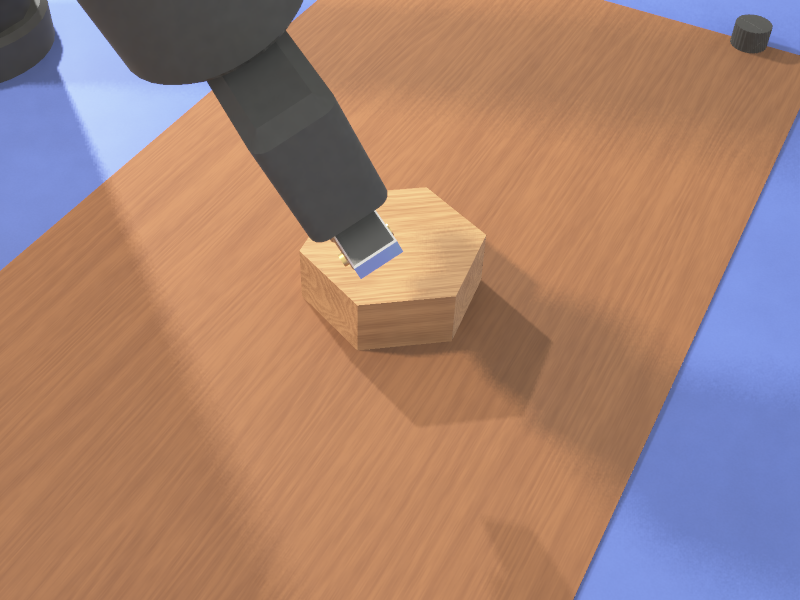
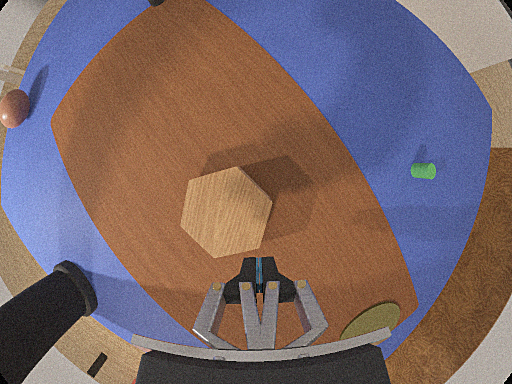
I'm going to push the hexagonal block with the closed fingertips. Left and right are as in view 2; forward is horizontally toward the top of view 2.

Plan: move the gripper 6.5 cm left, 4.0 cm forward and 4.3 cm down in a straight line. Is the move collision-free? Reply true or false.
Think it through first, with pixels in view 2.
Path of the gripper's tip: (258, 262) to (178, 189)
Height above the table: 5.4 cm to 1.0 cm
After 5.5 cm, a finger hits the hexagonal block at (206, 218).
Answer: false
